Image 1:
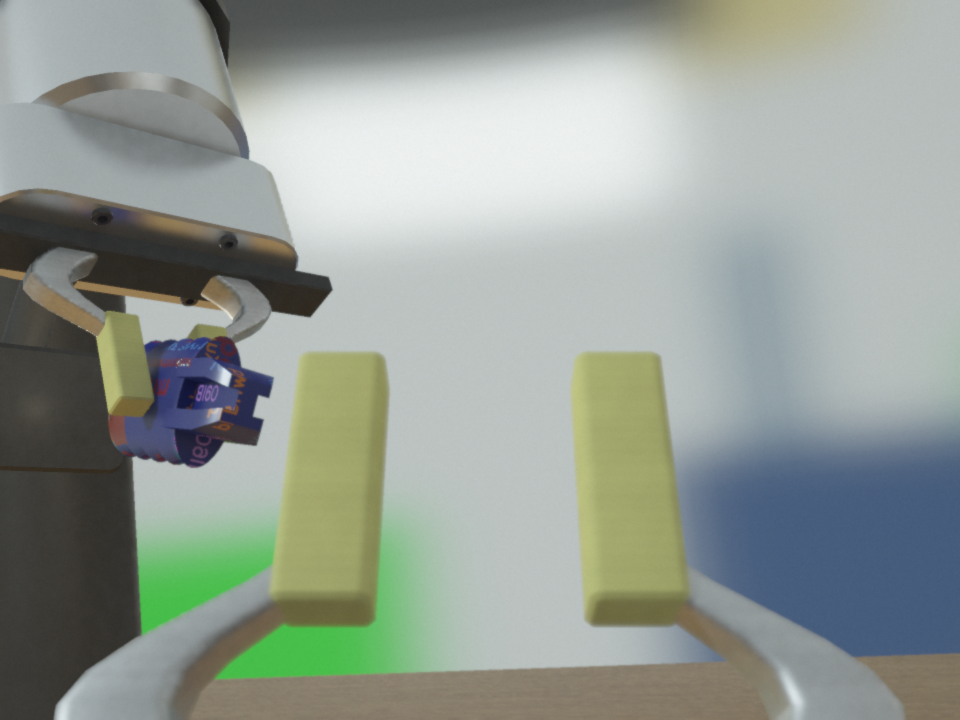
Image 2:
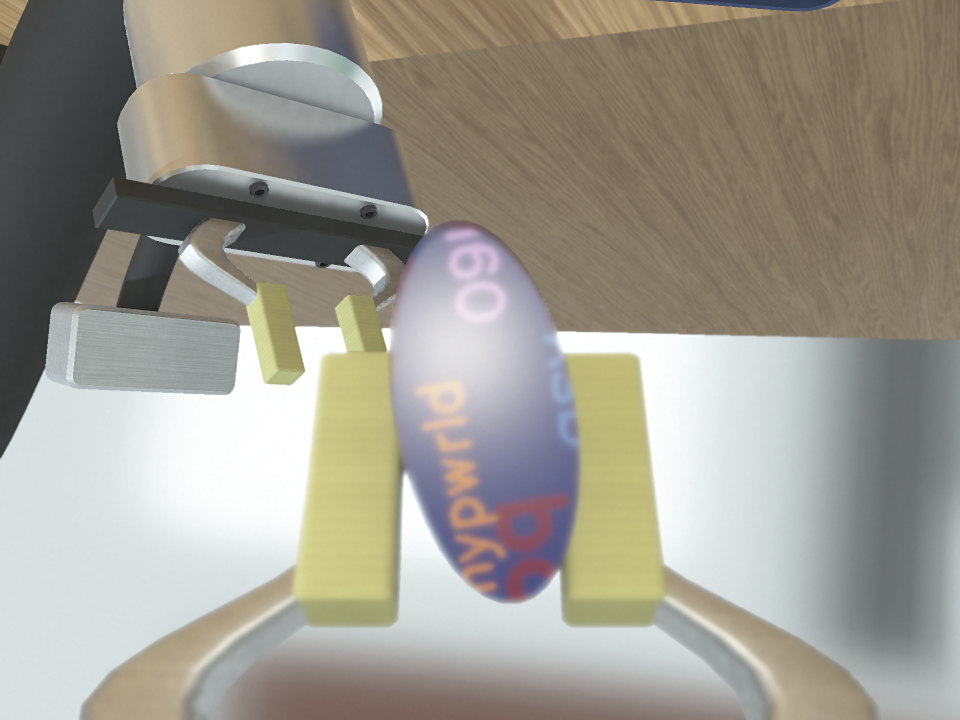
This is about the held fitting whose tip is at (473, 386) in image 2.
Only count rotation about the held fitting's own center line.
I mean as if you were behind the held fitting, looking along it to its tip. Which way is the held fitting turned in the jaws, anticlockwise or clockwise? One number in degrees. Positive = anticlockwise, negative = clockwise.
10
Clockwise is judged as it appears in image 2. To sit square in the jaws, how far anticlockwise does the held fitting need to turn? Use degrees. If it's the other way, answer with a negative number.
-10
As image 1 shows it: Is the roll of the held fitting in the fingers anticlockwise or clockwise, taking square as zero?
clockwise
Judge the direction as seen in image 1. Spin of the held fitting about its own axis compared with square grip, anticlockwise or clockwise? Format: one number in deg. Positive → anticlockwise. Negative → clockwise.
-10
